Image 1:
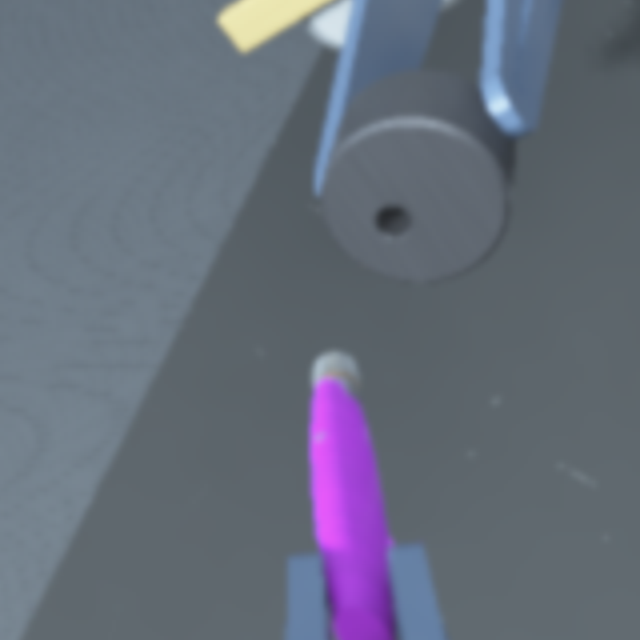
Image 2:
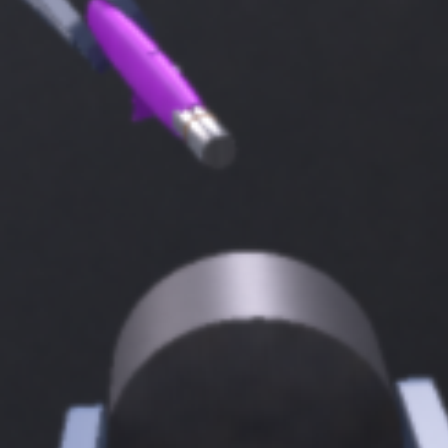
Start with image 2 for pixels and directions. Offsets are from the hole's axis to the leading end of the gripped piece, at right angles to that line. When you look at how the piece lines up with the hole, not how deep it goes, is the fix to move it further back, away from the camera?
Yes

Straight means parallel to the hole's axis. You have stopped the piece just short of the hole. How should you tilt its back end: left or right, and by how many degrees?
Right, 17°

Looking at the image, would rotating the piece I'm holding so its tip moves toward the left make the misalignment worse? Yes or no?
No

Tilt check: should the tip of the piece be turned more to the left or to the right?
left

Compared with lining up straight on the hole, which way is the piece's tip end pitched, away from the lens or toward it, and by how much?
Away from the lens, 8°

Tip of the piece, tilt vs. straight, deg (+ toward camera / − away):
-8°

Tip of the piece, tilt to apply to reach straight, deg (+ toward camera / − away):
8°

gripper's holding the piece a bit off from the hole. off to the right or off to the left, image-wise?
to the left

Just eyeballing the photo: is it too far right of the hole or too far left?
It's too far left.
